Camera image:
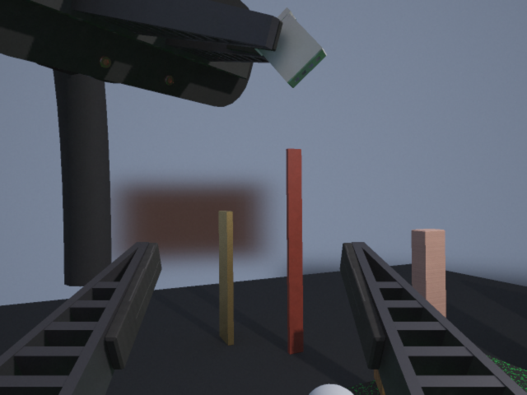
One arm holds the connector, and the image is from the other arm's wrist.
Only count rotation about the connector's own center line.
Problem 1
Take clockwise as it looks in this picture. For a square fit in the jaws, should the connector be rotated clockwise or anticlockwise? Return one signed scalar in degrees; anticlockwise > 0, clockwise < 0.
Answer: 14
